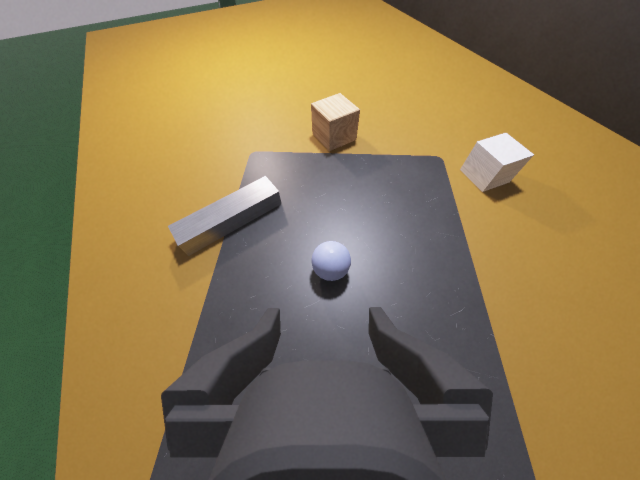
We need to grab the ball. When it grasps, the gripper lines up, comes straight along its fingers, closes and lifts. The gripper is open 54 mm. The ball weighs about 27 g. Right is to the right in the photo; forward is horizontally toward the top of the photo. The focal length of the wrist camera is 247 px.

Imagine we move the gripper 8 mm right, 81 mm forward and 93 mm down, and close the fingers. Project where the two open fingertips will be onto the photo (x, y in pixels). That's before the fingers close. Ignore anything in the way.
(306, 265) and (355, 265)

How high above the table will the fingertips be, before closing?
24 mm

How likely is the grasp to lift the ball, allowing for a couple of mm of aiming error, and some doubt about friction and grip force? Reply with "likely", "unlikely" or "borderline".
likely
